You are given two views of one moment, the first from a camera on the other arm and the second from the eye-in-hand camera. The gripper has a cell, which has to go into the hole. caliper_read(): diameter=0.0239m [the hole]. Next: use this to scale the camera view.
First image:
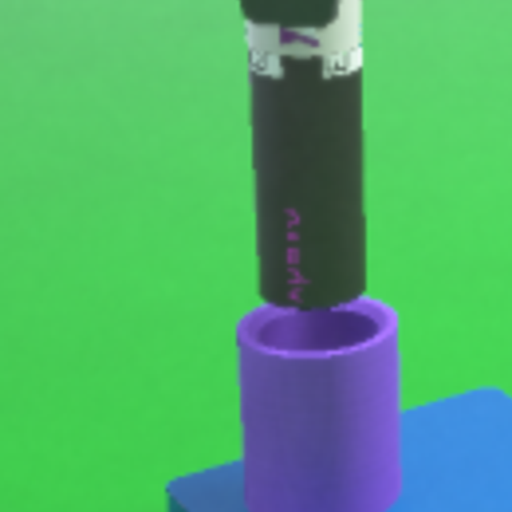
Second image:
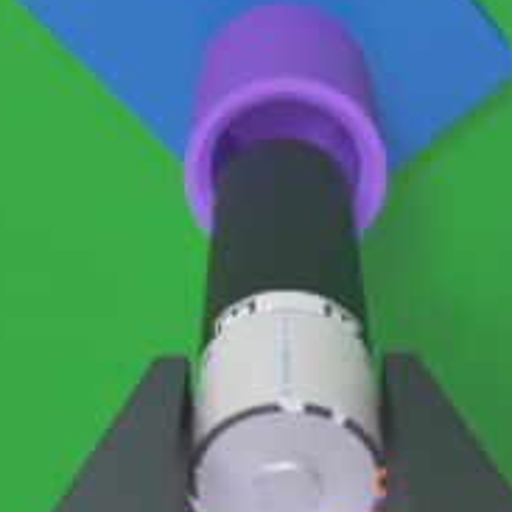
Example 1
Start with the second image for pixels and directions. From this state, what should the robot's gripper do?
It's lined up and straight, so slide it straight in.
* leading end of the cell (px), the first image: (313, 290)
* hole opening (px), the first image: (318, 323)
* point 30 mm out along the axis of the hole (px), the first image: (313, 183)
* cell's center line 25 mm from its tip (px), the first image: (309, 172)
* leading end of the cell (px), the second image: (283, 201)
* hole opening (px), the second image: (285, 177)
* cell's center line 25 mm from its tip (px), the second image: (284, 280)
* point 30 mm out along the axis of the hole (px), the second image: (287, 267)
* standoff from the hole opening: 6.9 mm
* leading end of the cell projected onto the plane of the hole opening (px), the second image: (282, 183)
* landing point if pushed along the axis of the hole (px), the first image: (314, 322)
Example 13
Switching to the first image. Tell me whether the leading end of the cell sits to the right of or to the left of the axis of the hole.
left
